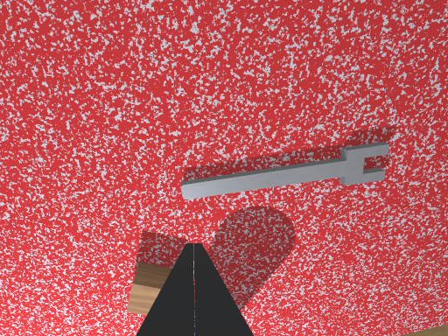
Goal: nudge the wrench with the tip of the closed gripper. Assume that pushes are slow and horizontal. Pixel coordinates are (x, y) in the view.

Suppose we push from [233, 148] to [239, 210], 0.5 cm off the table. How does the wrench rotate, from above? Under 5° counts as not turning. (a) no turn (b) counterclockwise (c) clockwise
b
